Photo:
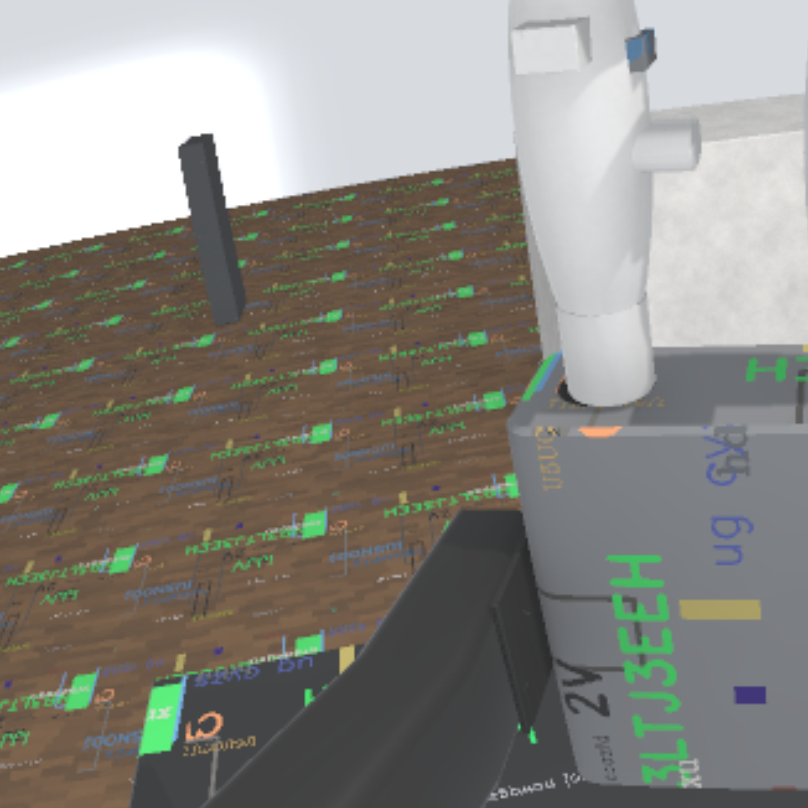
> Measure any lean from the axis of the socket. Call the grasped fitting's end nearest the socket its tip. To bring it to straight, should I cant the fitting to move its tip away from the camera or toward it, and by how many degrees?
Tip toward the camera, 2°
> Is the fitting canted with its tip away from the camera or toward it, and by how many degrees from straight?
Tip away from the camera, 2°
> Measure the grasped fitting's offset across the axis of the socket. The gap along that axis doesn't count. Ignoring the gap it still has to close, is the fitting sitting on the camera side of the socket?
Yes
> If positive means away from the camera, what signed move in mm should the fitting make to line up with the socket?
+2 mm
